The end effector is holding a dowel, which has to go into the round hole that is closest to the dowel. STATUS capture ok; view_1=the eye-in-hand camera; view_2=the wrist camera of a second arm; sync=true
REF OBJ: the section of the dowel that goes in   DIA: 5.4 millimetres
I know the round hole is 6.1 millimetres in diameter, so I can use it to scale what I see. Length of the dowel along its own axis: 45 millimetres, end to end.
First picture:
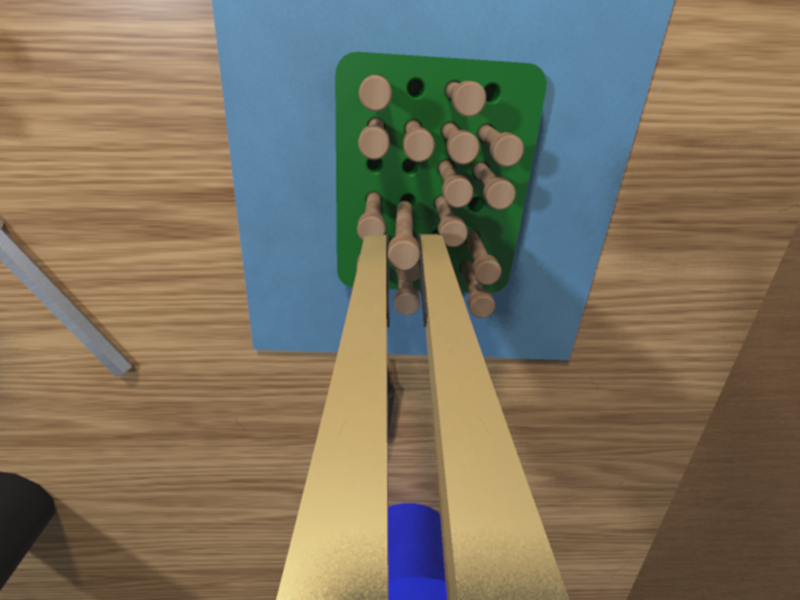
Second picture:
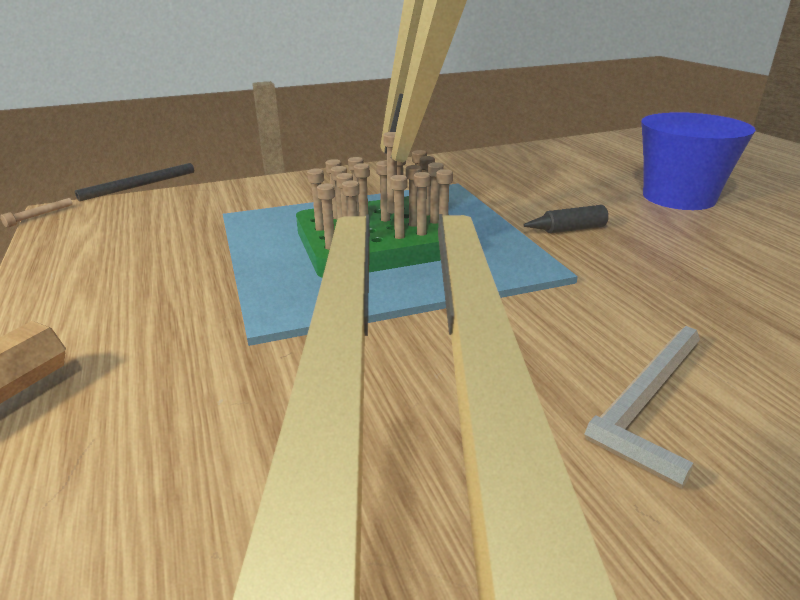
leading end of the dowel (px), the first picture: [404, 208]
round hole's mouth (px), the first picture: [408, 201]
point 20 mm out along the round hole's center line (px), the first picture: [410, 218]
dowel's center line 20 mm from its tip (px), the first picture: [404, 226]
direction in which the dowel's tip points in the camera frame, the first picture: [0.01, -0.48, 0.88]
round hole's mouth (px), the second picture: [392, 227]
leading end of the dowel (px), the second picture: [392, 211]
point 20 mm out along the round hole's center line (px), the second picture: [391, 194]
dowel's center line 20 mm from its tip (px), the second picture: [391, 178]
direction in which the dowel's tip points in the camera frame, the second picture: [0.00, 0.84, 0.54]
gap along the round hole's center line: 10.7 mm
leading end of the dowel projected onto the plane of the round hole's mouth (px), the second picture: [392, 228]
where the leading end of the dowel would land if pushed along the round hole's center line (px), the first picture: [403, 200]
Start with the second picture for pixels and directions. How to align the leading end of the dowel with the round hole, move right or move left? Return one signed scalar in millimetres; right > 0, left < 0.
0.0
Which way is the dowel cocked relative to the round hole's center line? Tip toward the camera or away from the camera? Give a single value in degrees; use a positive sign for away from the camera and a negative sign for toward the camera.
2
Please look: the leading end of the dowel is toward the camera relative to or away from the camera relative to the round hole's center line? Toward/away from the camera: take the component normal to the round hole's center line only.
toward
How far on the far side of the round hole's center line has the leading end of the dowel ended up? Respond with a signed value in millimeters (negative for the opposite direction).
-1.9
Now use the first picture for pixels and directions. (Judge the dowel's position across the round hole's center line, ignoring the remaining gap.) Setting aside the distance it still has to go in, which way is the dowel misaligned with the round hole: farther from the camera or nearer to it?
Nearer
